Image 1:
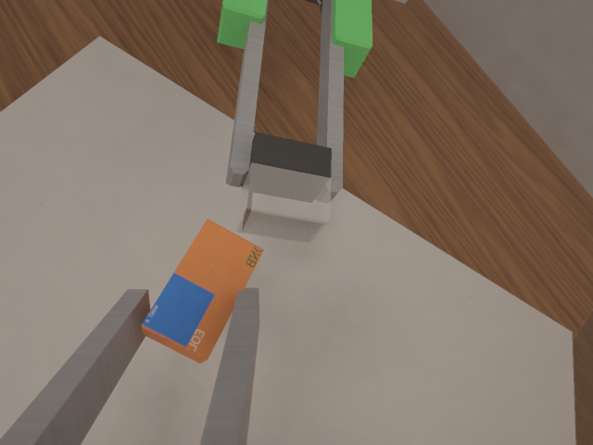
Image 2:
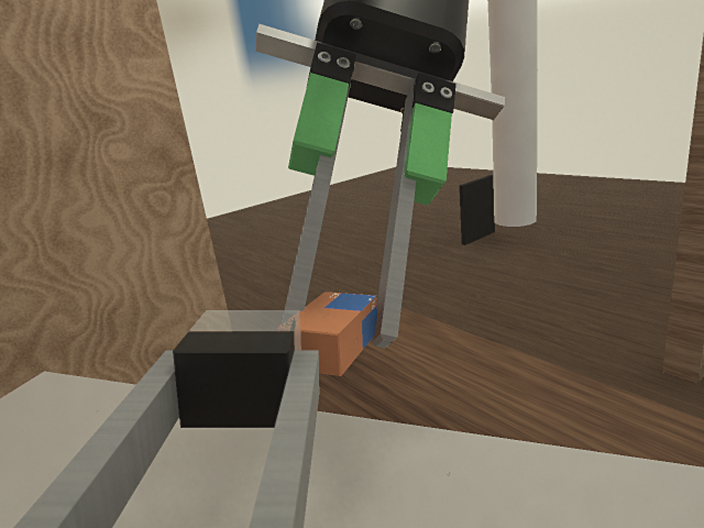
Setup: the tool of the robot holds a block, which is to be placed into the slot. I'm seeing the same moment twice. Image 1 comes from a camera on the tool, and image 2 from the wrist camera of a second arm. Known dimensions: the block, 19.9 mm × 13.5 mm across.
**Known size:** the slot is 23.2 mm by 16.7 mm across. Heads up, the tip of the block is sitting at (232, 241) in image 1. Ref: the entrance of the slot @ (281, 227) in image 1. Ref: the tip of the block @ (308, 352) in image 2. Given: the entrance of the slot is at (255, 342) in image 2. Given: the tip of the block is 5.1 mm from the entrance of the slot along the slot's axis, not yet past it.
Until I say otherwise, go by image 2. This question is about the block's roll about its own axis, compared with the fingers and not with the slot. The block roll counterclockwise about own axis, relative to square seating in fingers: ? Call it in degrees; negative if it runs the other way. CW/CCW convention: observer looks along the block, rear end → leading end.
-19
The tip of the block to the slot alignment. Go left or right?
left
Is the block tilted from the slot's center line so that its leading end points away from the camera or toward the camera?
away
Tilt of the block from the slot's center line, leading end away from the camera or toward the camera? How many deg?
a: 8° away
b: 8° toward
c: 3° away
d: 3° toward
a
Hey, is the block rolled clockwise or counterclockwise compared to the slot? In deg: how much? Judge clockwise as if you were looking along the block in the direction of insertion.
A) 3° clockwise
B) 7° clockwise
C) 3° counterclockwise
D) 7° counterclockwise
A
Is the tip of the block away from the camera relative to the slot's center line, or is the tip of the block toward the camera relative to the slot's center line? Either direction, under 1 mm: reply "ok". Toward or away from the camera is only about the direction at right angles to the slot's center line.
ok
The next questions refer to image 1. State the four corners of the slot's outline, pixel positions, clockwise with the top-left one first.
(250, 211), (323, 223), (307, 241), (241, 231)
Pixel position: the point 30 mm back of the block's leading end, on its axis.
(184, 325)
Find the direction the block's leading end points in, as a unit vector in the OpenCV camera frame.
[0.39, -0.79, 0.47]
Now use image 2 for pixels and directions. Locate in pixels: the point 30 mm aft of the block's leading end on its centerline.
(345, 317)
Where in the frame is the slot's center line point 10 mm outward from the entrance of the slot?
(261, 329)
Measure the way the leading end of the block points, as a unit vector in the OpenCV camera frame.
[-0.35, 0.26, -0.90]
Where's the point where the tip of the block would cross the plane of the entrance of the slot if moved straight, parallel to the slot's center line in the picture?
(307, 359)
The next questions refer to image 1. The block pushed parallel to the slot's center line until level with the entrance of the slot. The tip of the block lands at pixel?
(233, 226)
